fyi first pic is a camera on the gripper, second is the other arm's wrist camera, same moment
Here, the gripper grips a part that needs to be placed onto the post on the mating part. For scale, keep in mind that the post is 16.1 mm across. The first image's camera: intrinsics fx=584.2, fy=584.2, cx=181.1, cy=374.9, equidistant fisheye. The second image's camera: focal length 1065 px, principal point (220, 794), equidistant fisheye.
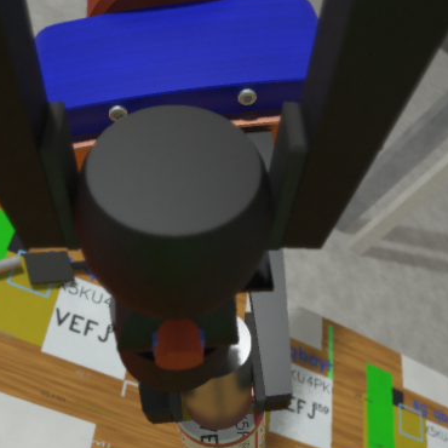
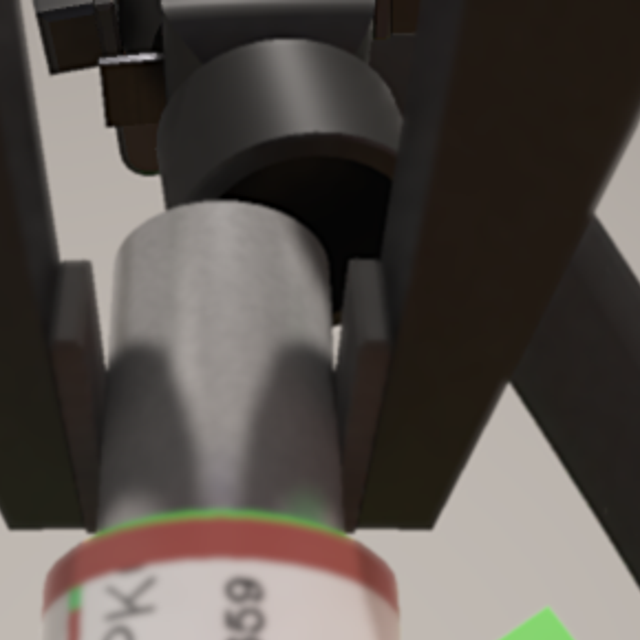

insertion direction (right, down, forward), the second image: [0.00, 0.98, -0.22]
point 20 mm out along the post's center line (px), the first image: (201, 282)
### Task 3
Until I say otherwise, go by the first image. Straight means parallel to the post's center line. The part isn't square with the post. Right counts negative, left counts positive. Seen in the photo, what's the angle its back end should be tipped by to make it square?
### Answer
6.2°
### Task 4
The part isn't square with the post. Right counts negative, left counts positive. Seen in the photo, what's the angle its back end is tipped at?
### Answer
-6.2°
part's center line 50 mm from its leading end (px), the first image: (173, 164)
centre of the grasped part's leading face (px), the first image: (173, 339)
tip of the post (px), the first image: (210, 342)
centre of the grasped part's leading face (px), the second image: (308, 242)
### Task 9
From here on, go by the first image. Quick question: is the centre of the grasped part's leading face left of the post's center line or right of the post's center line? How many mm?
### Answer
left, 6.9 mm
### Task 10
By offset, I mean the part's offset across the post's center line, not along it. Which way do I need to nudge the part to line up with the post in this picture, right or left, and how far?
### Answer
Right, 6.9 mm
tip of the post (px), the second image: (220, 273)
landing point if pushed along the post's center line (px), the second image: (310, 284)
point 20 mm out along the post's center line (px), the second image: (220, 106)
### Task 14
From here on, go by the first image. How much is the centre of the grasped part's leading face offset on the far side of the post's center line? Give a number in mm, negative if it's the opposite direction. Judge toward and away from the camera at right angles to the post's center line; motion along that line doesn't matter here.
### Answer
-0.5
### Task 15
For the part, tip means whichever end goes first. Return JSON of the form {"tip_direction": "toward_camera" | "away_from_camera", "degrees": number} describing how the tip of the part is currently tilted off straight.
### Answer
{"tip_direction": "away_from_camera", "degrees": 8.2}
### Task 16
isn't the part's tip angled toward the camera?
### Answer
no
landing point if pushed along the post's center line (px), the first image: (176, 351)
